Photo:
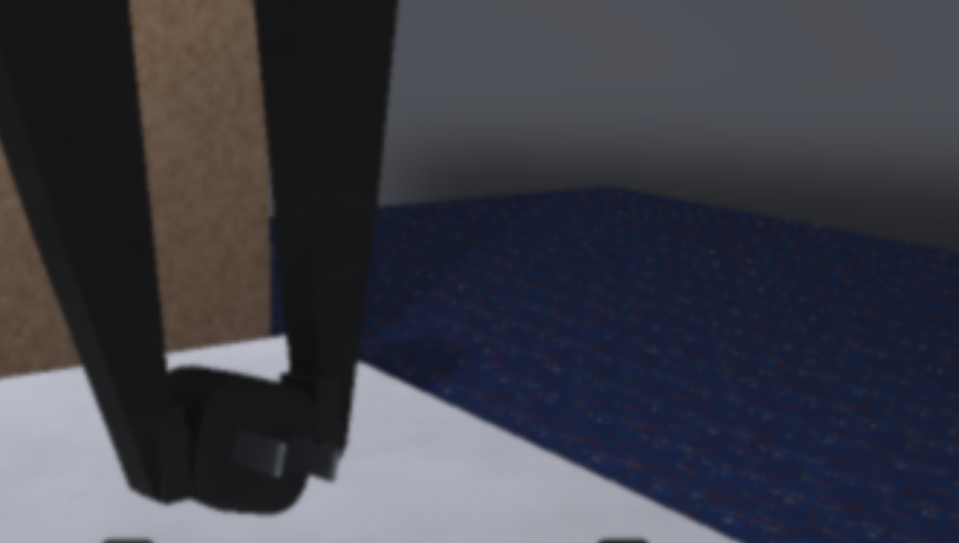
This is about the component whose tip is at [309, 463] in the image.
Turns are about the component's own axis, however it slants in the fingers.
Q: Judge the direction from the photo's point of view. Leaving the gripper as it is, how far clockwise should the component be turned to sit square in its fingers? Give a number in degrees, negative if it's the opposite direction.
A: -18
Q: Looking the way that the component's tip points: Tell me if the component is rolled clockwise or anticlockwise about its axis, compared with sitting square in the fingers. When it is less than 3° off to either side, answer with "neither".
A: anticlockwise
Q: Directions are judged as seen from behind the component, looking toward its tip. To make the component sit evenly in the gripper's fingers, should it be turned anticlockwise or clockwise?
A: clockwise
